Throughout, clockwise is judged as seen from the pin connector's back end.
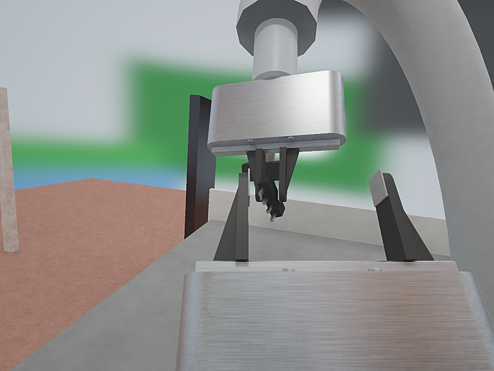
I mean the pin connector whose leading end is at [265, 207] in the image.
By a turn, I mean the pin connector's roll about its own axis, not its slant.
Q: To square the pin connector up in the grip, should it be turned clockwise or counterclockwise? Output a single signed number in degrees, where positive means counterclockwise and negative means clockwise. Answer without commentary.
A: 16

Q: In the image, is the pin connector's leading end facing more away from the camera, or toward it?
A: Toward

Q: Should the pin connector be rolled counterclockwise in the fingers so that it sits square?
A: Yes
